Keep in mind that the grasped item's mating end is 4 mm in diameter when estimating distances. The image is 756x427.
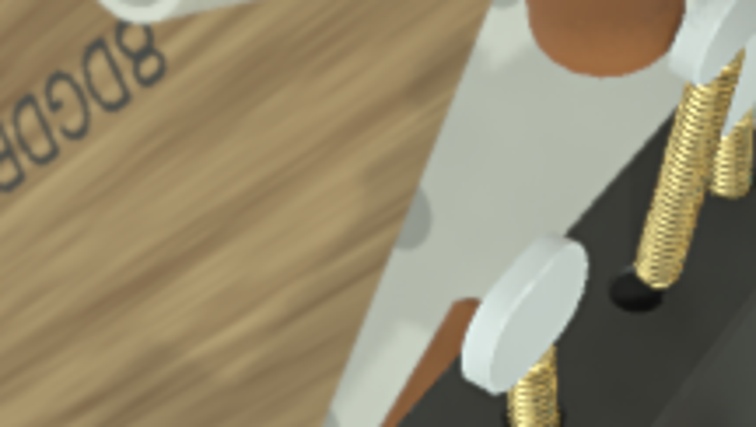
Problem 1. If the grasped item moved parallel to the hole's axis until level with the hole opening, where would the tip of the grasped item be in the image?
[657, 277]

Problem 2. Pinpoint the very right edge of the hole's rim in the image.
[664, 289]

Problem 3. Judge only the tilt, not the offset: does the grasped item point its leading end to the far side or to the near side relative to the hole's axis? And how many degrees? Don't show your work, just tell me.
far side, 4.7°

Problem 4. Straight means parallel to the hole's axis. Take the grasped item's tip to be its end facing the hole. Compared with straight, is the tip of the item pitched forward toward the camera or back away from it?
The tip is pitched back away from the camera.

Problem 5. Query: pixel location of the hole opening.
[637, 289]

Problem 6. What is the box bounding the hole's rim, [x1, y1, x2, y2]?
[610, 268, 664, 310]

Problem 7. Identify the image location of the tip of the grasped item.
[657, 268]

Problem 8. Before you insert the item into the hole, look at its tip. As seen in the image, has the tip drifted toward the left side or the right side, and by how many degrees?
The left side, 9.3 degrees

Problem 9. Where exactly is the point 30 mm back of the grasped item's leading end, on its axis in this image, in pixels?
[724, 38]

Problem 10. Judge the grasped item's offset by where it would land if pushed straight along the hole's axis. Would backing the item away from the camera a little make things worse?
Yes

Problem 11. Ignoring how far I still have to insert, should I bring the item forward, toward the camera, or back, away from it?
I should bring it forward.

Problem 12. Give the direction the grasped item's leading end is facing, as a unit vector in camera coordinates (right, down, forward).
[-0.14, 0.70, 0.70]

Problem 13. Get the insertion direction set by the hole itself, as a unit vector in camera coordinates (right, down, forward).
[0.02, 0.76, 0.64]
